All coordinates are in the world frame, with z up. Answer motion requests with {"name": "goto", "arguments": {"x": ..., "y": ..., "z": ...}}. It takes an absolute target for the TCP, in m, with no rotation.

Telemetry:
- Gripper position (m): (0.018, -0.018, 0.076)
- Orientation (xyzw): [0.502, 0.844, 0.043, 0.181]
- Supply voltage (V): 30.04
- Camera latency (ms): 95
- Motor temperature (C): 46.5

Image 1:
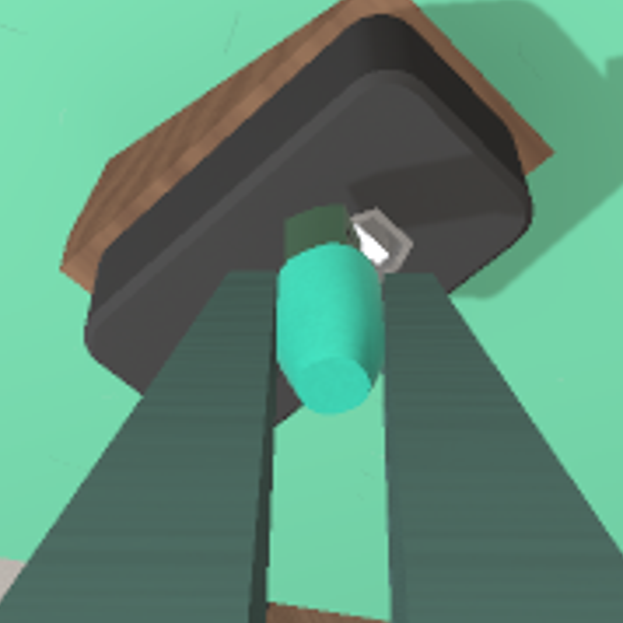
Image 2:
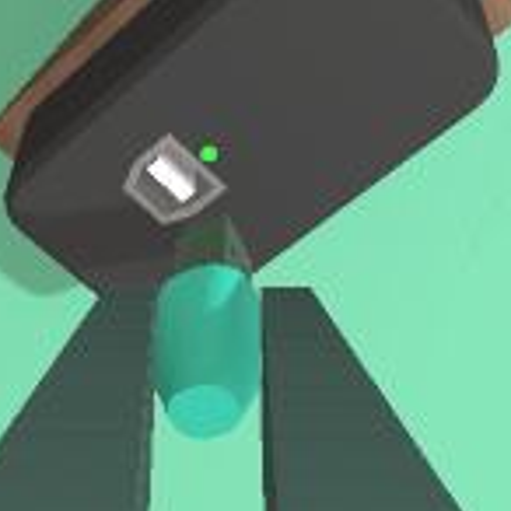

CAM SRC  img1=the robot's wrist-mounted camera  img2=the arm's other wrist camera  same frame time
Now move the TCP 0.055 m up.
{"name": "goto", "arguments": {"x": 0.018, "y": -0.018, "z": 0.131}}

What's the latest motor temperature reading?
46.5 C
